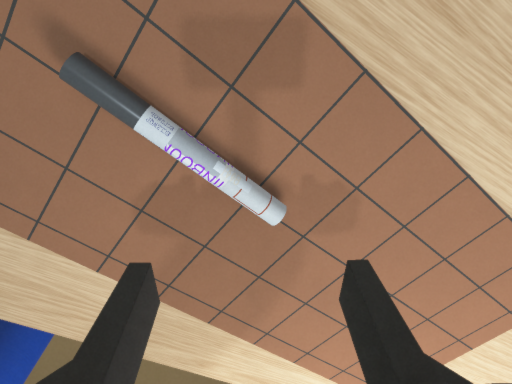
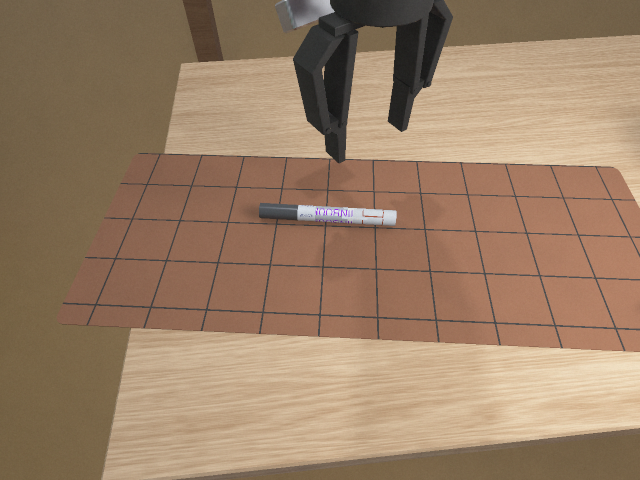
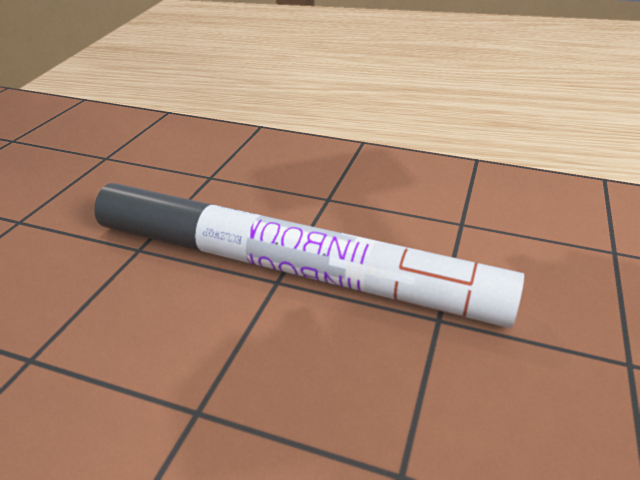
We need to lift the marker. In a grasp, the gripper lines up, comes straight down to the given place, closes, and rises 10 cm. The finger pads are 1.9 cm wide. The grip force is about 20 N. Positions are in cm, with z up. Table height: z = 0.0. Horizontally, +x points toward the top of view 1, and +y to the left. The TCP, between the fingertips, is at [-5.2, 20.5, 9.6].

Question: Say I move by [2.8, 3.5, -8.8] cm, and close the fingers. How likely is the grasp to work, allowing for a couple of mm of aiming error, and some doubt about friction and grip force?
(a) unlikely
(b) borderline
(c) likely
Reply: a
